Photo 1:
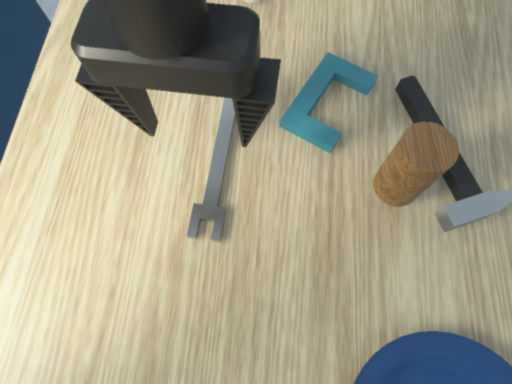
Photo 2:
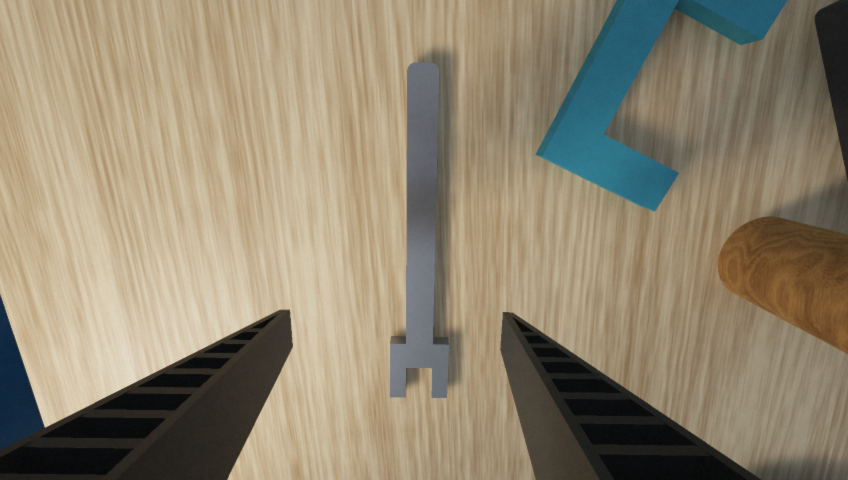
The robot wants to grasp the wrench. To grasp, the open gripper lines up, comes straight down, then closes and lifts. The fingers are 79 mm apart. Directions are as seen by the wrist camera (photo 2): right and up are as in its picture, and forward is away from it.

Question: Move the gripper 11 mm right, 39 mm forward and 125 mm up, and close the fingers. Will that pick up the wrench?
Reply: No.

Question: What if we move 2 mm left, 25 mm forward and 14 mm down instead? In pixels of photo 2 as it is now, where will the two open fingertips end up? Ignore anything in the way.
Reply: (305, 348) and (485, 350)

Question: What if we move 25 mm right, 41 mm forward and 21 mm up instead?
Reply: (372, 266) and (538, 268)

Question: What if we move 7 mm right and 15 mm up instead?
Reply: (309, 289) and (518, 292)

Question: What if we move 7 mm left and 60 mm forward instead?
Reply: (315, 303) and (466, 305)
